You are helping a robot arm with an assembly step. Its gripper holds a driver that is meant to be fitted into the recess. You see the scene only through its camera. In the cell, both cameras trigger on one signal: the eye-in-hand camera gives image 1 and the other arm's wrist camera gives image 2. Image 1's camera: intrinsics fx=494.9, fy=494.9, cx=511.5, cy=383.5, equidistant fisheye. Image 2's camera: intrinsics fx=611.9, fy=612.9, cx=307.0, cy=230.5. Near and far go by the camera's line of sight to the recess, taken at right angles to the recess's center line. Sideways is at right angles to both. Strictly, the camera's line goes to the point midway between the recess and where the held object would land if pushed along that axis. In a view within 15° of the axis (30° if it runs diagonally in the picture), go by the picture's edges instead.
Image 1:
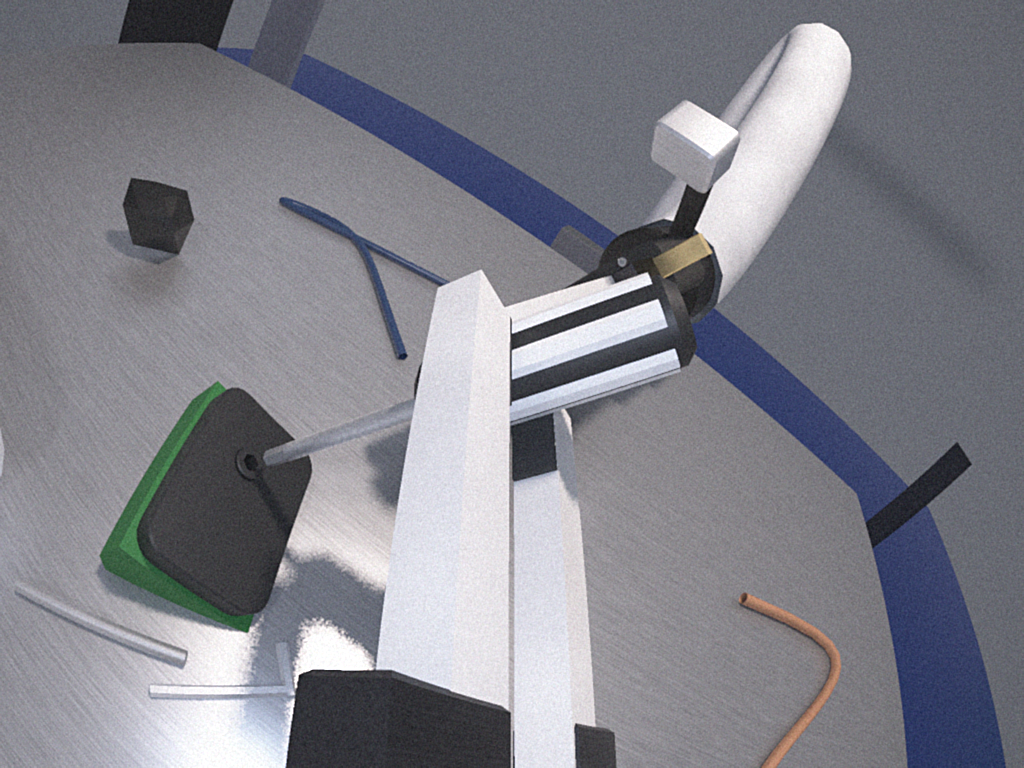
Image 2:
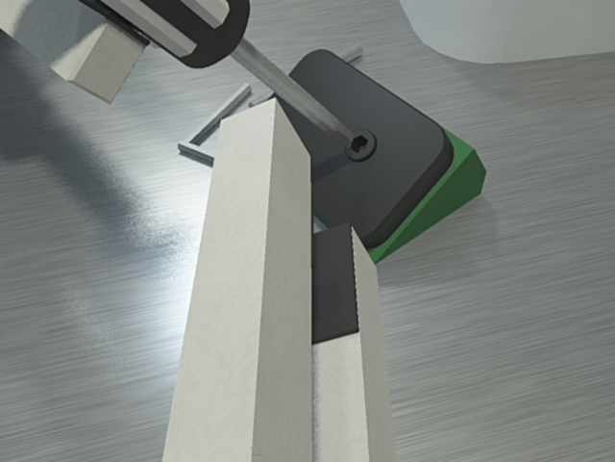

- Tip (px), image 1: x=268, y=459
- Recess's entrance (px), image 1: x=250, y=462
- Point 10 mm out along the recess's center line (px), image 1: x=269, y=453
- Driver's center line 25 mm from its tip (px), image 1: x=324, y=439
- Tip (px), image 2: x=346, y=138
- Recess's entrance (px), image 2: x=359, y=144
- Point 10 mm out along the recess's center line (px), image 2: x=346, y=130
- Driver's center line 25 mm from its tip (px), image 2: x=304, y=103
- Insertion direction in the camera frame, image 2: [0.45, 0.29, 0.84]
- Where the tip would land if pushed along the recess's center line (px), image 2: x=355, y=148
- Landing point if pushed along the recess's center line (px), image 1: x=255, y=465
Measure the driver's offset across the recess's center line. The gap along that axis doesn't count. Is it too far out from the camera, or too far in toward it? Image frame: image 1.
Too far out from the camera, 1.1 mm.
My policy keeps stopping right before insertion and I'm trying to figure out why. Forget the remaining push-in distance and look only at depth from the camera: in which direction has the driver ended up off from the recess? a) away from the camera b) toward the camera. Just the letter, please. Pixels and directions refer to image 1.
a
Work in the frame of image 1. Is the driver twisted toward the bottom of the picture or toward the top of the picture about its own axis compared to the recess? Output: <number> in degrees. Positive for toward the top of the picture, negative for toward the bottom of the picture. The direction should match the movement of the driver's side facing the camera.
-6
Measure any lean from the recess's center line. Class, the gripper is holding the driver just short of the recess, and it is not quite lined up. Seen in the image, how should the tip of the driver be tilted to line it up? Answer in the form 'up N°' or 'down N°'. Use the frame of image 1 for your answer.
down 4°
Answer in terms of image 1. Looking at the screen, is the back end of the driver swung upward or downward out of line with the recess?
downward
